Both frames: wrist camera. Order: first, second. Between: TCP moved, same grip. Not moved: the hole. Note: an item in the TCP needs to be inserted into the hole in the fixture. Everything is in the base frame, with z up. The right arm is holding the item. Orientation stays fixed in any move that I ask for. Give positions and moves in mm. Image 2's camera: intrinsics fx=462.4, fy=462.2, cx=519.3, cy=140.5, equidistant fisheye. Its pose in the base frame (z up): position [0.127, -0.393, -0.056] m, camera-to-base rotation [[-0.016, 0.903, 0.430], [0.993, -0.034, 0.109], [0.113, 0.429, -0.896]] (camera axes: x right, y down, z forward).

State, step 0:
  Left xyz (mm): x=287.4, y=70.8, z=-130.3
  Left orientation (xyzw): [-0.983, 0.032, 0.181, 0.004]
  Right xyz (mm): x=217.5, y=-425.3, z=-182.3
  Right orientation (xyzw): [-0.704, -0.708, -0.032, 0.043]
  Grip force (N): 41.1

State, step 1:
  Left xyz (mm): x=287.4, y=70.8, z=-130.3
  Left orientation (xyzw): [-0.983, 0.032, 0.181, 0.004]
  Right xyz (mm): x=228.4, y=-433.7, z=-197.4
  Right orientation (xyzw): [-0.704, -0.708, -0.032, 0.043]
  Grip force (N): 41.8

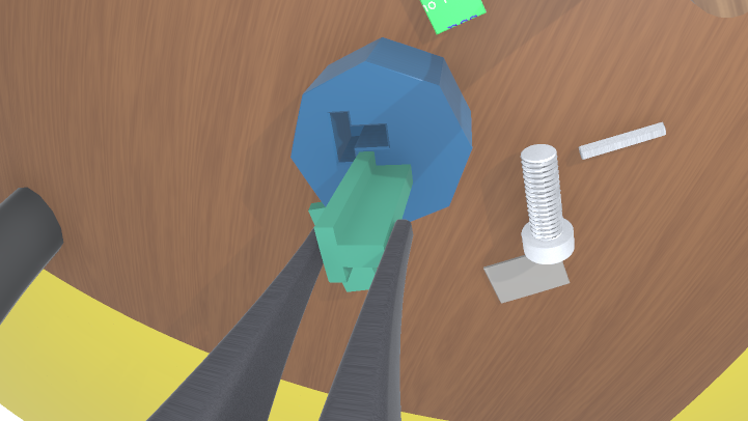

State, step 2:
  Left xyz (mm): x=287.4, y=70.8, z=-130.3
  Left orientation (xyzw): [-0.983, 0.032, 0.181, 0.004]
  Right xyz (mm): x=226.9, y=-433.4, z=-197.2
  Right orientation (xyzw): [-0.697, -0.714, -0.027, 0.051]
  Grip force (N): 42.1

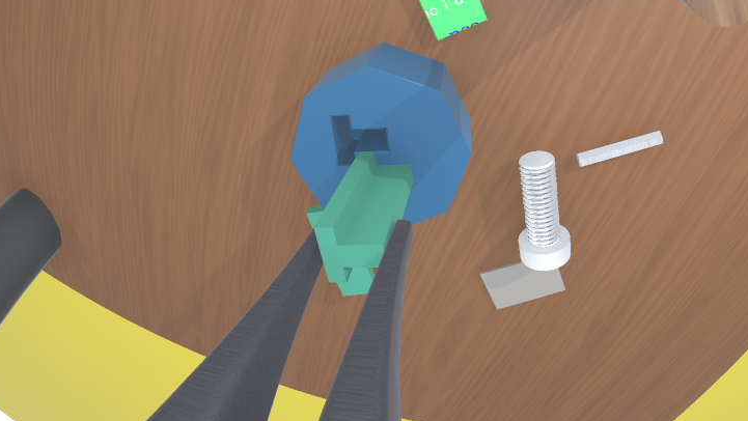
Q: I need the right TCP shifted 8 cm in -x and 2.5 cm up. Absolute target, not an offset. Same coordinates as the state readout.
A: x=146.9, y=-433.4, z=-172.2
